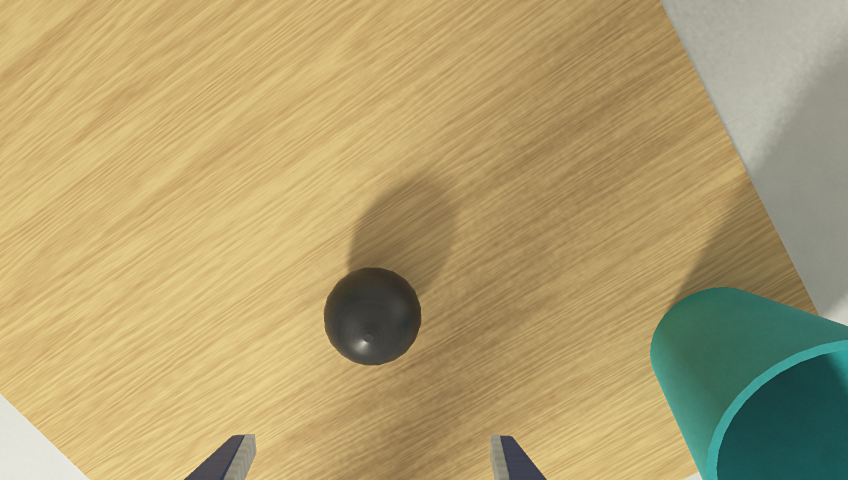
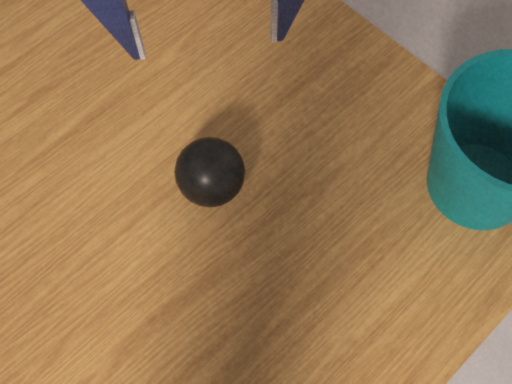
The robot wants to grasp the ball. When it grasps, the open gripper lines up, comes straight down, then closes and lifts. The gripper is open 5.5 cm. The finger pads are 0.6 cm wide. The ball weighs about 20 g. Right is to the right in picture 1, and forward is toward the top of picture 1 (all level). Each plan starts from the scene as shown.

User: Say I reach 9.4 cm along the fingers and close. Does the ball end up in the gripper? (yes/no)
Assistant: no

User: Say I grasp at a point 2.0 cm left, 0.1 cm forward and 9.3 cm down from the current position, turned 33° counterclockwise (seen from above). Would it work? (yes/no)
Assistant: no

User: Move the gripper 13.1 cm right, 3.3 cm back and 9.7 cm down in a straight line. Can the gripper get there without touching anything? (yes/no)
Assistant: no

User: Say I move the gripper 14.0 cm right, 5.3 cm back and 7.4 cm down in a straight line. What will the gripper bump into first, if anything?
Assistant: The cup
